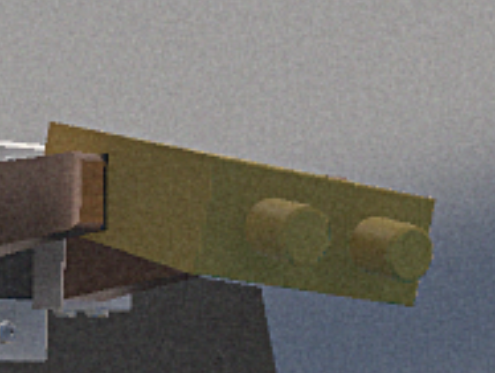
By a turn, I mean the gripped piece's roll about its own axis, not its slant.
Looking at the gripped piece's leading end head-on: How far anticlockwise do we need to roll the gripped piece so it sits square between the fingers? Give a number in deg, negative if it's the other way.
5

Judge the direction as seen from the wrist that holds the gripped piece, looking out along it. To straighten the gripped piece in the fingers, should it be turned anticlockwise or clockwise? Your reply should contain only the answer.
Clockwise
